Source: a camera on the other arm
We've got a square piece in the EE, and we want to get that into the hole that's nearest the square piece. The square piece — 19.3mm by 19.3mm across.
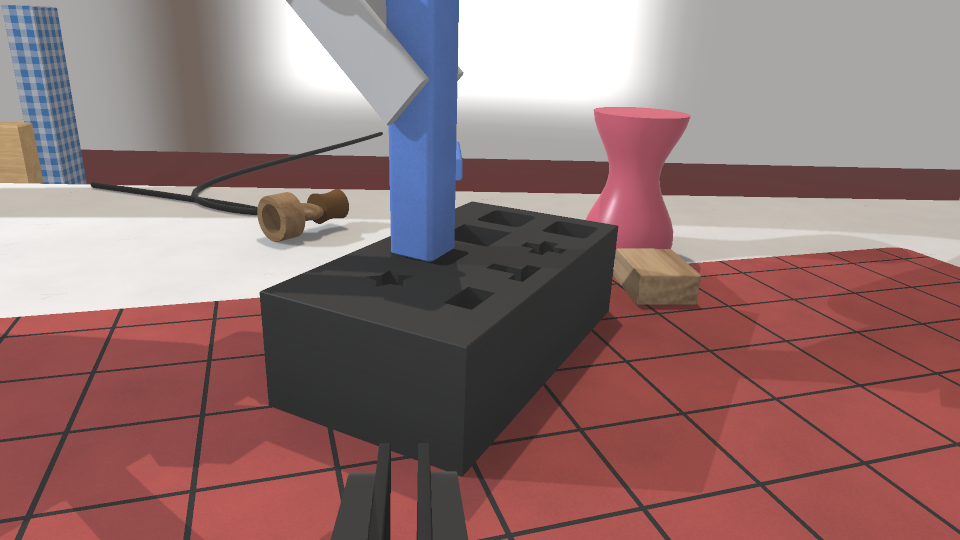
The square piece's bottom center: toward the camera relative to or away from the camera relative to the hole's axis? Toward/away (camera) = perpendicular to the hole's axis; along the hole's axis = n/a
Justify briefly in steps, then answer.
Bottom at (423, 250), hole at (436, 254)
Gap along the axis ≈ 0.7 mm
Pushed straight in, it lands at (423, 252)
Its miss has a component of 2.1 px away from the camera
Scale that way ≈ 0.82 px/mm
Offset = 2.1 / 0.82 = 2.6 mm
Answer: away
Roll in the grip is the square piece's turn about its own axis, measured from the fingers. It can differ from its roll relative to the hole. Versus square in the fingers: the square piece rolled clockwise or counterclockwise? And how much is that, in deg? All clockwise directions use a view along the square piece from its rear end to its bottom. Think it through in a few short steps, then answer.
Across its bottom, its midline runs from (404, 246) to (442, 255)
Square in the fingers, that would run from (404, 246) to (442, 255)
So it's rolled about 0°
Answer: 0°
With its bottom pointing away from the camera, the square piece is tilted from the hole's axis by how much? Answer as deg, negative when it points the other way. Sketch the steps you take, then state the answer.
If it were straight, the square piece would be seen about 72° from end-on
It's seen about 69° from end-on
Its rear end leans 72 - 69 = 3° toward the camera, so its bottom points away from the camera
Answer: +3
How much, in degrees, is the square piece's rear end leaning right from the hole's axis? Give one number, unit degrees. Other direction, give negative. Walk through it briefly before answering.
Bottom at (423, 250)
50 mm back along its center line: (423, 121)
If it were straight, that would be at (424, 120)
The difference has a component of 1.0 px left
At about 2.77 px/mm, that's 1.0 / 2.77 = 0.4 mm
Its rear end leans asin(0.4 / 50) = 0° that way
Answer: 0
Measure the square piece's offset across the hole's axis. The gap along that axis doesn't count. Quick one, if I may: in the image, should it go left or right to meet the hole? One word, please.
right
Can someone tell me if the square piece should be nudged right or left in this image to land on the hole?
It should be nudged right.
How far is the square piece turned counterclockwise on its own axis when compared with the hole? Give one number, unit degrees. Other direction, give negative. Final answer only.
0
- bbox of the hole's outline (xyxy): [401, 243, 471, 266]
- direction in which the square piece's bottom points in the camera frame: [-0.03, 0.92, 0.39]
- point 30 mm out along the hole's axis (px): (438, 178)
